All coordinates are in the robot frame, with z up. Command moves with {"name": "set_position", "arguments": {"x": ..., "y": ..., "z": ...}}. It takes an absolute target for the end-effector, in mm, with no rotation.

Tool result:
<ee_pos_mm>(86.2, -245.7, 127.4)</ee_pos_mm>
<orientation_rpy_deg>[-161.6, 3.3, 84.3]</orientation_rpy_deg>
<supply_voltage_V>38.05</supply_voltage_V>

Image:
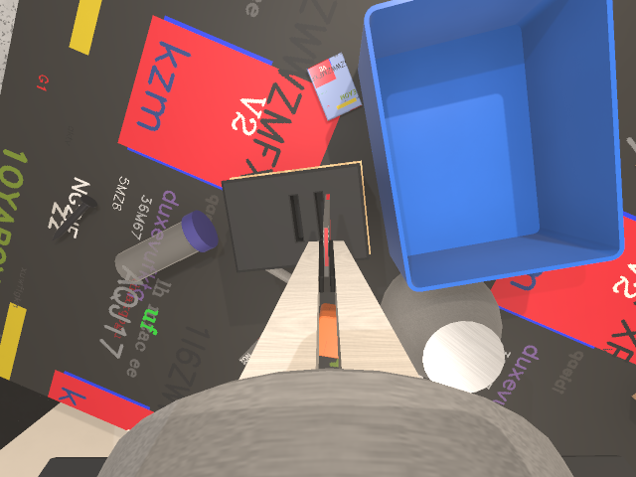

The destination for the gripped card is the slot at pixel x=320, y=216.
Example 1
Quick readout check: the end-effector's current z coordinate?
127.4
